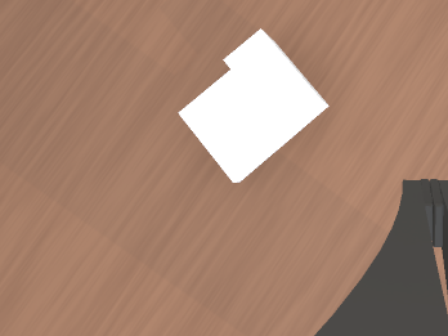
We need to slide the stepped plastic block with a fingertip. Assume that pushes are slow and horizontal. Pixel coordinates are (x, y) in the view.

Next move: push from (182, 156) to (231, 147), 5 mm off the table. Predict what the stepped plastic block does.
It slides, and turns counterclockwise by about 15° (seen from above).

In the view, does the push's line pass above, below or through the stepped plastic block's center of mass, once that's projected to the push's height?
Below it

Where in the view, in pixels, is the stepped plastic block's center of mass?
(262, 99)

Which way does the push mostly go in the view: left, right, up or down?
right
